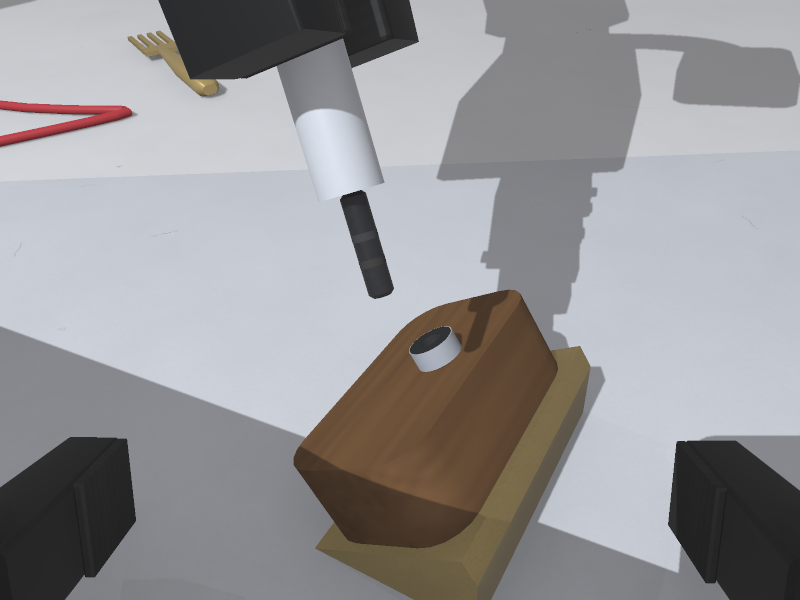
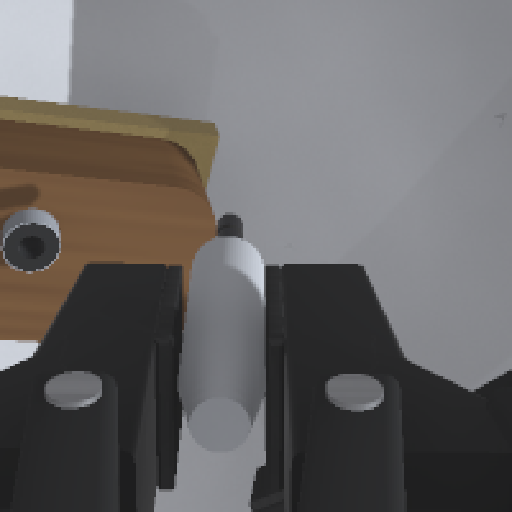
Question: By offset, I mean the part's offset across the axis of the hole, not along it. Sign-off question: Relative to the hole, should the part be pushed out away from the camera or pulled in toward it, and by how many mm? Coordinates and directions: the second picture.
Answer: Out away from the camera, 9.3 mm
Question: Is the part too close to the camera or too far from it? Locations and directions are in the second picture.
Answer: Too close
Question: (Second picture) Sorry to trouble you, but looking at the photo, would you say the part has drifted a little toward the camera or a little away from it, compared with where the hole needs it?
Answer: toward
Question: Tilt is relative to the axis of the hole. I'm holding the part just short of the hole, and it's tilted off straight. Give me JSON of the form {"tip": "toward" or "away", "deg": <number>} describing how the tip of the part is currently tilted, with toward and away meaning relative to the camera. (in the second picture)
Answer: {"tip": "away", "deg": 11}
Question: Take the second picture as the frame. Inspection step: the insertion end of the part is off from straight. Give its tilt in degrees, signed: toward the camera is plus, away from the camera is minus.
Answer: -11°
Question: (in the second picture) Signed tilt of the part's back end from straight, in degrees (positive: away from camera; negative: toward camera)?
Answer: -11°
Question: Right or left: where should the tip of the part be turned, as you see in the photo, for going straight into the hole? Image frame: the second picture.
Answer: left
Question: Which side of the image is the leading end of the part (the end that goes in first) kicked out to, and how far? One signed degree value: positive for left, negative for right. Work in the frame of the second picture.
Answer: -11°
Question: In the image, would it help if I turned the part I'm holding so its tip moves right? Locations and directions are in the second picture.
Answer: No
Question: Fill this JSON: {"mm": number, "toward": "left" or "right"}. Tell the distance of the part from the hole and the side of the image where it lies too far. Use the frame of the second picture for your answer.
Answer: {"mm": 28.2, "toward": "right"}
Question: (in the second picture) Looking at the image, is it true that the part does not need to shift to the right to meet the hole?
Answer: Yes
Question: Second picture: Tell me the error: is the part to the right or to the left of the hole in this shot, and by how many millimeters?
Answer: To the right, 28.2 millimeters
